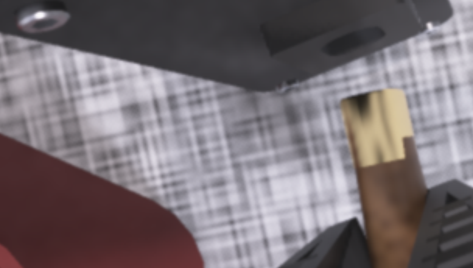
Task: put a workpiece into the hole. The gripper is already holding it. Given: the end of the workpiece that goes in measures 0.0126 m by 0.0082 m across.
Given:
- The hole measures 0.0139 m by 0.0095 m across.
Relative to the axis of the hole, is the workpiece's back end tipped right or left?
left
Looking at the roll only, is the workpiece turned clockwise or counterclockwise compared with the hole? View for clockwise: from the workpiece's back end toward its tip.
counterclockwise
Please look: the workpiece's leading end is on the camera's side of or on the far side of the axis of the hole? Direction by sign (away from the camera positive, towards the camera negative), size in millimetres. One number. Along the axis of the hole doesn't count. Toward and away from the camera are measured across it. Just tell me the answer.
-2
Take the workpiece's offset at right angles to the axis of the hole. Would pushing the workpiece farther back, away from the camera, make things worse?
No
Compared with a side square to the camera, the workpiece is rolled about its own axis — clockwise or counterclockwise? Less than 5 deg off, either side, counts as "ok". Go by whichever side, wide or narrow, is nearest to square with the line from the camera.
counterclockwise
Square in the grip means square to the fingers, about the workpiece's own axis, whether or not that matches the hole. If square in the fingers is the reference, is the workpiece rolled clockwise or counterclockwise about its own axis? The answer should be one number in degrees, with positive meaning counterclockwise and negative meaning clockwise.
12
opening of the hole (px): [354, 42]
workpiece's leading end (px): [371, 95]
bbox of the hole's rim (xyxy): [320, 26, 385, 56]
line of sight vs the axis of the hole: 78 deg
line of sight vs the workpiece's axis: 84 deg
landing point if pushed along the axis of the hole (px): [350, 40]
